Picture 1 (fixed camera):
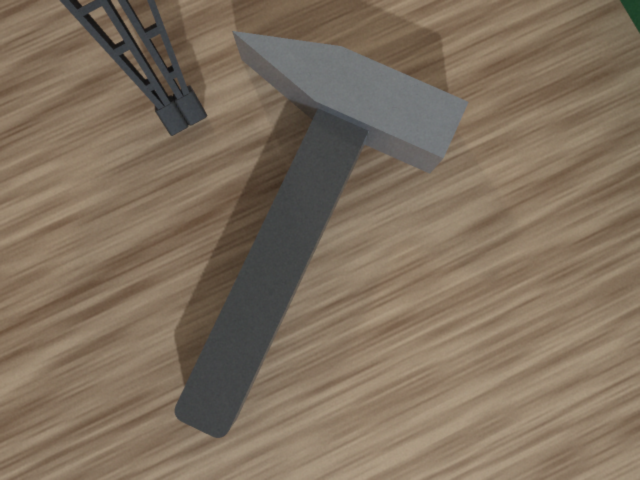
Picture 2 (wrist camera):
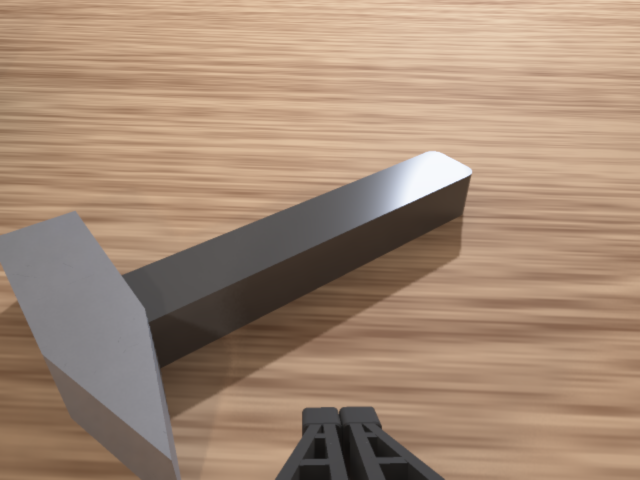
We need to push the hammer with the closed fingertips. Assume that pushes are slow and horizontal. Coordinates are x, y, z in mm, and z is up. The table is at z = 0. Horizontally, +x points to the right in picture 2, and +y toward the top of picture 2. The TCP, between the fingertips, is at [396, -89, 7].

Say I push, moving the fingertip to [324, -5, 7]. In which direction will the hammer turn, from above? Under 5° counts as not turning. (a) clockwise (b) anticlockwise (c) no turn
b
